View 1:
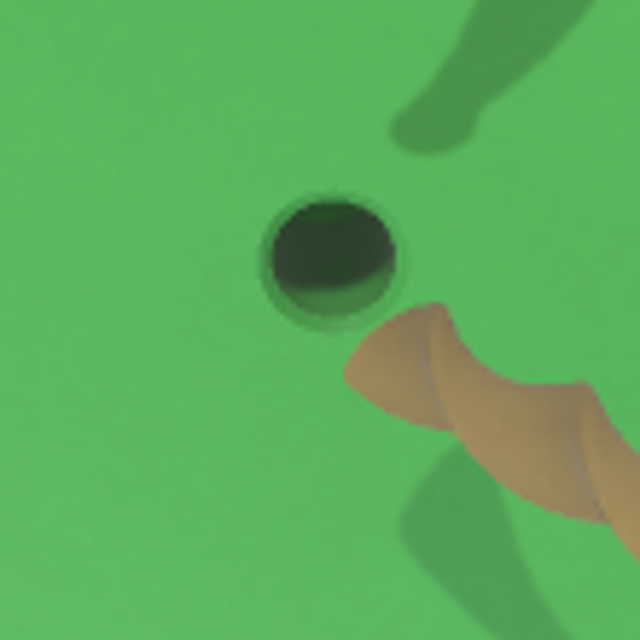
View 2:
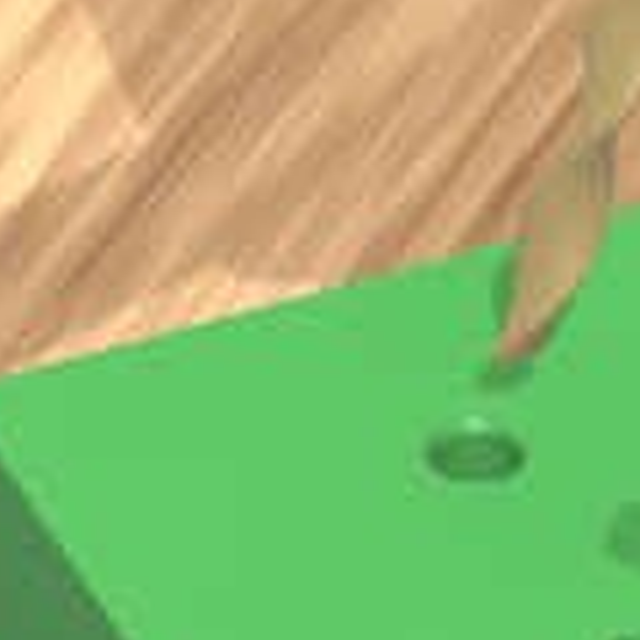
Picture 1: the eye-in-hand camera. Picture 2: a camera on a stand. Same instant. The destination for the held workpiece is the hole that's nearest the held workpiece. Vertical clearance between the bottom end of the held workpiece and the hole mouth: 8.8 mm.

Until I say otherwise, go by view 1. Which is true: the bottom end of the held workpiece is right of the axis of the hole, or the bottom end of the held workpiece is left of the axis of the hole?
Right
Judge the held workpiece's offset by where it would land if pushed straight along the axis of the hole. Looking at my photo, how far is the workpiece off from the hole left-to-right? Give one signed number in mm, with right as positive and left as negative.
+2.1 mm
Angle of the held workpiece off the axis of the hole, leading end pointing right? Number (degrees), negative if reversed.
-21
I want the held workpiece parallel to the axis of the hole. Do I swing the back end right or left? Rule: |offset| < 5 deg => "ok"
Left
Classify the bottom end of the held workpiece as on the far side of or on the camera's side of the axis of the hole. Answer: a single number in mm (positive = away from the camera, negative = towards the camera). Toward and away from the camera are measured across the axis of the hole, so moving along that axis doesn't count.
2.1
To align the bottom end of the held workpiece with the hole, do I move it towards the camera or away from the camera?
Towards
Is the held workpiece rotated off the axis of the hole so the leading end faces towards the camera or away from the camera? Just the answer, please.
Towards
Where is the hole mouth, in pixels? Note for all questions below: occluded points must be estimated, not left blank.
(334, 262)
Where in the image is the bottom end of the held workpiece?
(393, 345)
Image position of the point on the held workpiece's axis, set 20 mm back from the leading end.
(590, 460)
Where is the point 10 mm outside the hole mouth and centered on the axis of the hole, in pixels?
(343, 318)
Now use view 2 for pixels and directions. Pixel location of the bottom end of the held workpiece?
(518, 347)
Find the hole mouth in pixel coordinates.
(477, 450)
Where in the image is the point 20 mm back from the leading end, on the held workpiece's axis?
(611, 84)
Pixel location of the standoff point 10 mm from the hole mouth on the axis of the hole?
(474, 327)
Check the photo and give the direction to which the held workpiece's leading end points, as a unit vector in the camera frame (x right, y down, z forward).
[-0.31, 0.84, 0.43]
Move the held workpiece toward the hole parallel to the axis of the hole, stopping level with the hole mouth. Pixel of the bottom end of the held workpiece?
(520, 455)
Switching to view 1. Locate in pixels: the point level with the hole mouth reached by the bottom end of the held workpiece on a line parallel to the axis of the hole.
(382, 294)
